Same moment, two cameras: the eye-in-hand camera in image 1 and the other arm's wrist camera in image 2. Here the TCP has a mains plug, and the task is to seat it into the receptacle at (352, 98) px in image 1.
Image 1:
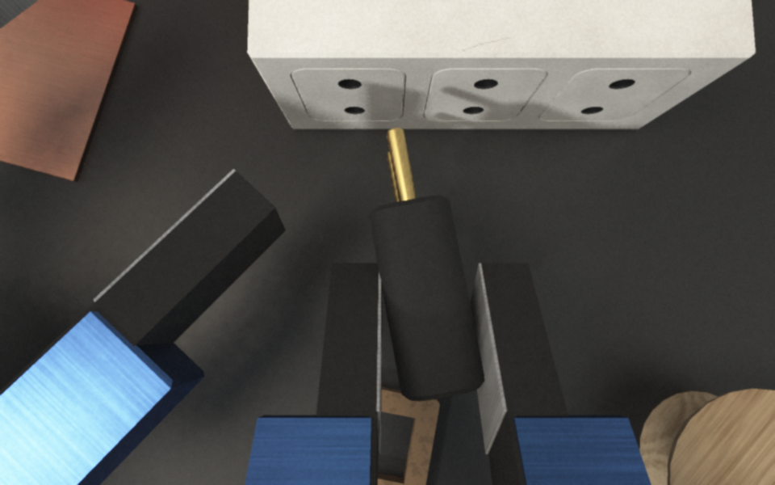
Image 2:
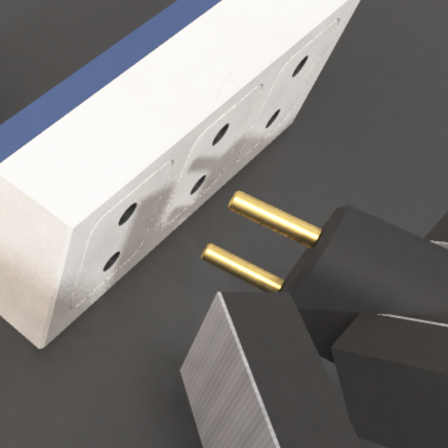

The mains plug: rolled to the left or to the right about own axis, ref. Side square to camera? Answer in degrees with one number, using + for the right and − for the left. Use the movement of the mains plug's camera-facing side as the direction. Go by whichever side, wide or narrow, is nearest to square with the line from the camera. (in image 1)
4.0
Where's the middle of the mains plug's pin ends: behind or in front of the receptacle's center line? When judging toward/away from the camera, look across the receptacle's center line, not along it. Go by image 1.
in front
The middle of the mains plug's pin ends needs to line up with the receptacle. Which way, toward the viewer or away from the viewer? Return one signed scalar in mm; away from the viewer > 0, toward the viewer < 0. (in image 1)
10
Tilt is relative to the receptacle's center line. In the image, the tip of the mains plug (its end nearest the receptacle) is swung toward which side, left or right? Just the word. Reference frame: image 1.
left
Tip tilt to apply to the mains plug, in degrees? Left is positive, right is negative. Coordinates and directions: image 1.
-10.5°
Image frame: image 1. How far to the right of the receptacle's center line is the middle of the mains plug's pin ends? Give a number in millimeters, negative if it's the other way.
12
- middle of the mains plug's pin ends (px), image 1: (393, 141)
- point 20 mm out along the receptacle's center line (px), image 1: (351, 165)
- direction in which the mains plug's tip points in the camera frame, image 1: [-0.18, -0.98, 0.09]
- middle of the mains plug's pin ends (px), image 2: (217, 225)
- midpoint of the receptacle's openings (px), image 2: (119, 238)
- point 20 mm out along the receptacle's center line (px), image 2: (189, 289)
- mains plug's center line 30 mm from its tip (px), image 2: (352, 292)
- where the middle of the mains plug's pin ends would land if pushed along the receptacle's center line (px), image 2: (159, 187)
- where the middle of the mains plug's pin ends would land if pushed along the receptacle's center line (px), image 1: (393, 84)
